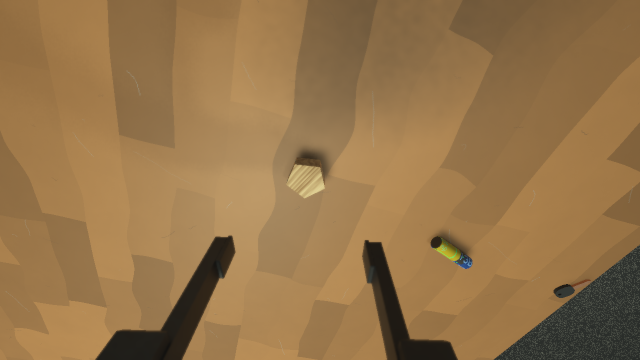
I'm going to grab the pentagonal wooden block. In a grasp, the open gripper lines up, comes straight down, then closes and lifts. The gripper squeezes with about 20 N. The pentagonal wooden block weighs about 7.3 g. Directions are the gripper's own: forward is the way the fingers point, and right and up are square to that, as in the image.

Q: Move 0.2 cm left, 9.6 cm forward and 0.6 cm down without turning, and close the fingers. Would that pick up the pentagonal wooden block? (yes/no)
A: yes

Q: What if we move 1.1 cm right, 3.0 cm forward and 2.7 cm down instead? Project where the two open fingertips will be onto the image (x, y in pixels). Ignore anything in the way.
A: (270, 242) and (369, 245)
